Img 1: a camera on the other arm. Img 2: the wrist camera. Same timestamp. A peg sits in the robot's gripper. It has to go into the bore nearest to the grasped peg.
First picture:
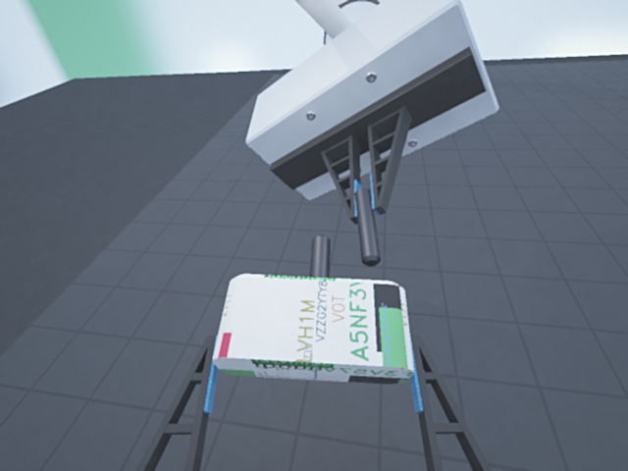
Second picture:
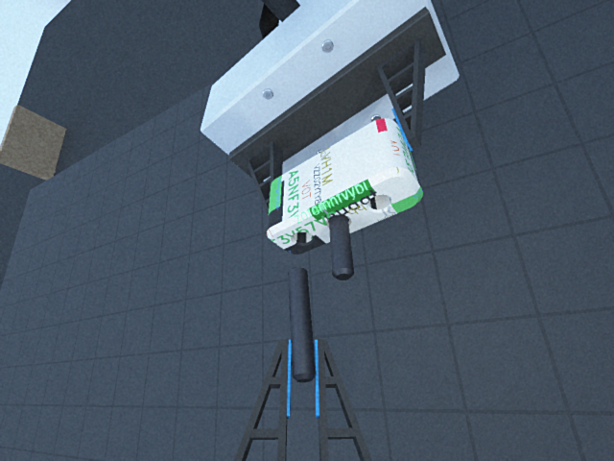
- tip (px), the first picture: (371, 263)
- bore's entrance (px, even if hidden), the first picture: (365, 292)
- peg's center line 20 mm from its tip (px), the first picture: (366, 221)
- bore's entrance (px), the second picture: (302, 238)
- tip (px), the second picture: (297, 269)
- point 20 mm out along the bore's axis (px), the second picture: (302, 287)
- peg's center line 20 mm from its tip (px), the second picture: (301, 323)
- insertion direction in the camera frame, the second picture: [-0.01, -0.79, 0.61]
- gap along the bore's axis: 12.0 mm
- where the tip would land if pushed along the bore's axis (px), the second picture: (297, 242)
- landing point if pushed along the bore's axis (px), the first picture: (373, 293)
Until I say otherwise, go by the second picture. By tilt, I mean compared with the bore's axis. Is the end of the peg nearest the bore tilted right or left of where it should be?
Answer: left
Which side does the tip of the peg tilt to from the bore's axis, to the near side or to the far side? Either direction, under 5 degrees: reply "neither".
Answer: neither
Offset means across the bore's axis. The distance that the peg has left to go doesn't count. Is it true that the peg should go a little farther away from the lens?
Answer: No
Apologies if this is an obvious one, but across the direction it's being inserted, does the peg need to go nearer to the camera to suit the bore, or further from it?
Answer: nearer
